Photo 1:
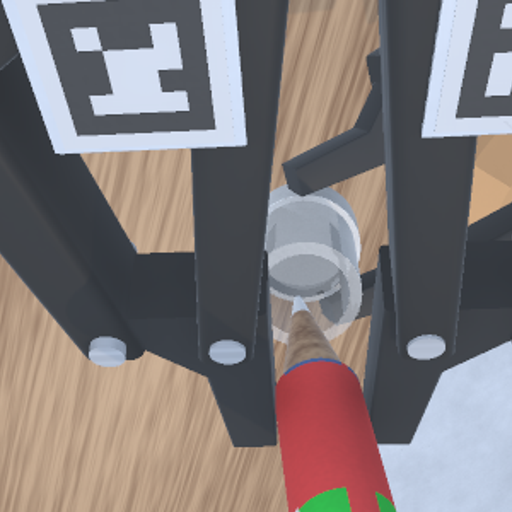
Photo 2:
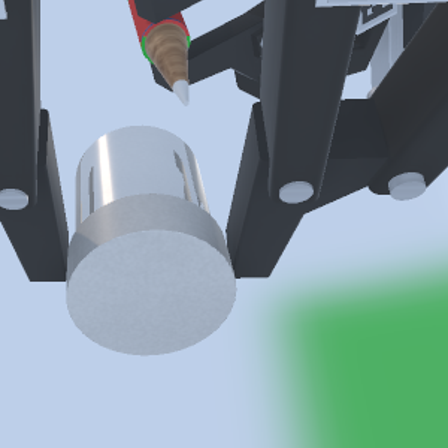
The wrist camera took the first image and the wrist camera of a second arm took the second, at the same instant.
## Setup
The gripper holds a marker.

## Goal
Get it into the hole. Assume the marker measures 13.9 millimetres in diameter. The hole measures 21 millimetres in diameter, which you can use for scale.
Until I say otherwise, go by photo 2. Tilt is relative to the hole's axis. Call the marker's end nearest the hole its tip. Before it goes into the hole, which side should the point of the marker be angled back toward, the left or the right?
It should be angled back toward the left.
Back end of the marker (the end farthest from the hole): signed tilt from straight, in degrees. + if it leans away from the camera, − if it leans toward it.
-5°
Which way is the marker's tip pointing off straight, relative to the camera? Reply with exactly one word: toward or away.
away
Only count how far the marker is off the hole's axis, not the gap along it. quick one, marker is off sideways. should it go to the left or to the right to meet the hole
to the left
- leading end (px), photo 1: (297, 299)
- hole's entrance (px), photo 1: (304, 296)
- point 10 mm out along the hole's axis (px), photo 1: (304, 316)
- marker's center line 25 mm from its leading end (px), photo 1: (312, 371)
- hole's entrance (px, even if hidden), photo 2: (137, 180)
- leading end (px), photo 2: (186, 103)
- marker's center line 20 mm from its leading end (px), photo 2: (172, 63)
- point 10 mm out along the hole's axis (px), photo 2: (134, 156)
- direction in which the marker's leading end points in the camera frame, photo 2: [0.08, 0.69, -0.72]
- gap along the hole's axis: 30.1 mm
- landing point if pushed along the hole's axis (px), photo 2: (203, 169)
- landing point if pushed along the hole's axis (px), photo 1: (297, 238)
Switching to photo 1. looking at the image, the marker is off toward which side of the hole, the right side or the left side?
the left side
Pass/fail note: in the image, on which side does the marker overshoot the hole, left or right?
Left
